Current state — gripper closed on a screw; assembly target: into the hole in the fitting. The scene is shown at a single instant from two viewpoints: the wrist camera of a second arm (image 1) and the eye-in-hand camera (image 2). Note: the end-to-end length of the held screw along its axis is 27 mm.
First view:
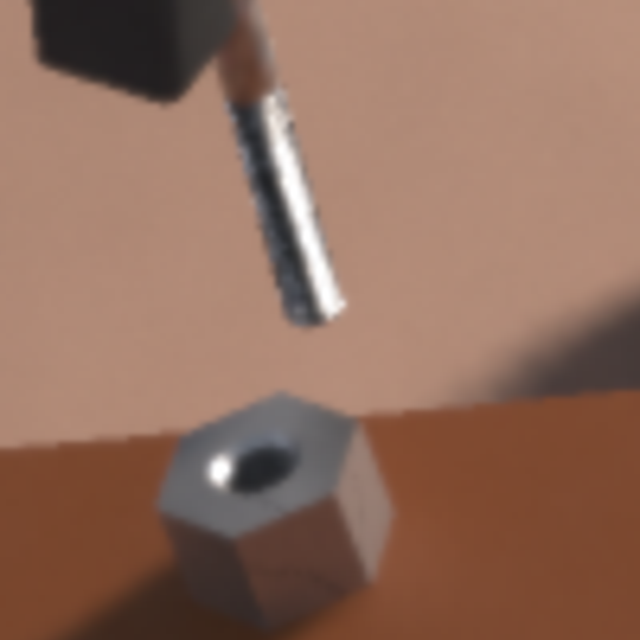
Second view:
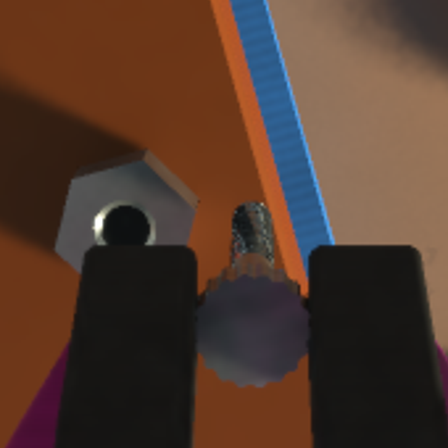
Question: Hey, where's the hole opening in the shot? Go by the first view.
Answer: [257, 463]

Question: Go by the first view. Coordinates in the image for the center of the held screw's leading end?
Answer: [314, 310]

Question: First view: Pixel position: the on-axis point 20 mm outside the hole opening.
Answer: [132, 146]

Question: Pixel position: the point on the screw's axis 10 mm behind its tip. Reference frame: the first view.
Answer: [271, 156]

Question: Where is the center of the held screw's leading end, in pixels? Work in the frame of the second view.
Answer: [252, 220]

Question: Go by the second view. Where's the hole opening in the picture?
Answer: [125, 230]

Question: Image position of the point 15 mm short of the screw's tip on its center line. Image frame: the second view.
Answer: [252, 276]

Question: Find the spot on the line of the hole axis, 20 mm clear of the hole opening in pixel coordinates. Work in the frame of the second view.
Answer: [105, 282]

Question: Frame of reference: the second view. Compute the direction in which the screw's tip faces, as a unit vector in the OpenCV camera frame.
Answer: [0.00, -0.25, 0.97]

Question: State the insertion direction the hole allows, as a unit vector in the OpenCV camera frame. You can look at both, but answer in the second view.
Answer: [0.00, -0.16, 0.99]

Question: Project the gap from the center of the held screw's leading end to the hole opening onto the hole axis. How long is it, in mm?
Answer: 1.8 mm

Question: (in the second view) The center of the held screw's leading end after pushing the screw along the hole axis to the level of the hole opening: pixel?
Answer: [252, 216]

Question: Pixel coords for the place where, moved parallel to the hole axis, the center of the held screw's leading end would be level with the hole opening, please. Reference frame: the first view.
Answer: [324, 337]

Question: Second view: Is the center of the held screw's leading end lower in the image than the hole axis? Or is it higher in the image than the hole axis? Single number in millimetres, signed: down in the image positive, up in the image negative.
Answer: -1.1

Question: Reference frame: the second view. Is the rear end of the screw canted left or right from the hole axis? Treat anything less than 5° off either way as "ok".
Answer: ok

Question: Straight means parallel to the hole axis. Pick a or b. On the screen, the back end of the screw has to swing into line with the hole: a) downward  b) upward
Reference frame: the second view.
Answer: b

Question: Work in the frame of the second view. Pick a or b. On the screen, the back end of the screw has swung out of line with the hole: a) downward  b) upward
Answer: a
